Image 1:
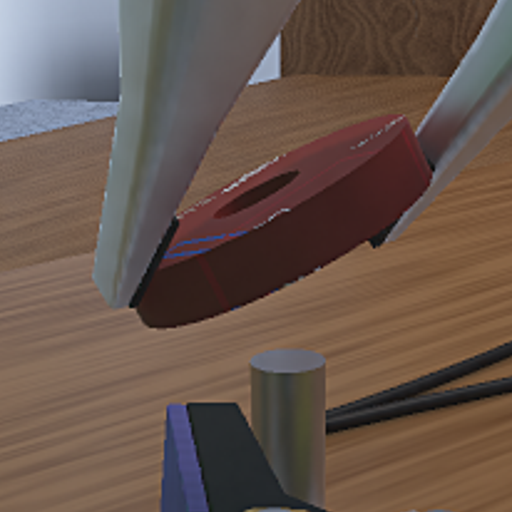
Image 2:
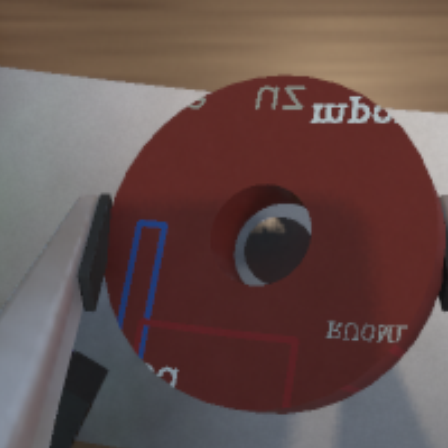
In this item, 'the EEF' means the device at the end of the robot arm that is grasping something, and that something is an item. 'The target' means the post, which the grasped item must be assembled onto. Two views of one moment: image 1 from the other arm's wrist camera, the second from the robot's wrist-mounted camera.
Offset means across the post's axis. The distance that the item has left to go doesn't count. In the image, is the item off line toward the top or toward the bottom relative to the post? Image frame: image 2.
Toward the top

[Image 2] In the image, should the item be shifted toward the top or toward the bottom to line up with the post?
Toward the bottom

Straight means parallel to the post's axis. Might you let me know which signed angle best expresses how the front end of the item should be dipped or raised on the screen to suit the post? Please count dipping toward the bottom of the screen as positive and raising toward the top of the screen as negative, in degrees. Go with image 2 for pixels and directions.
-17°
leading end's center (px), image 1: [282, 248]
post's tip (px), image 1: [287, 360]
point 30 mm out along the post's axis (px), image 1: [286, 142]
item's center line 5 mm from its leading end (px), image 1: [265, 215]
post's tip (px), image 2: [279, 251]
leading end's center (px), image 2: [281, 250]
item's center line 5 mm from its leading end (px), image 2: [268, 240]
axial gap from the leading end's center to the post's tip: 16 mm
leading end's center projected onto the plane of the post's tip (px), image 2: [279, 245]
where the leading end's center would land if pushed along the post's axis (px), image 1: [283, 359]

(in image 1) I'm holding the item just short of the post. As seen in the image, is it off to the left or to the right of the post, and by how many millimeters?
To the left, 1 mm

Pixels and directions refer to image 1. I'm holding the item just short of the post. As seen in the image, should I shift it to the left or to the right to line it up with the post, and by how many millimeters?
To the right, 1 mm
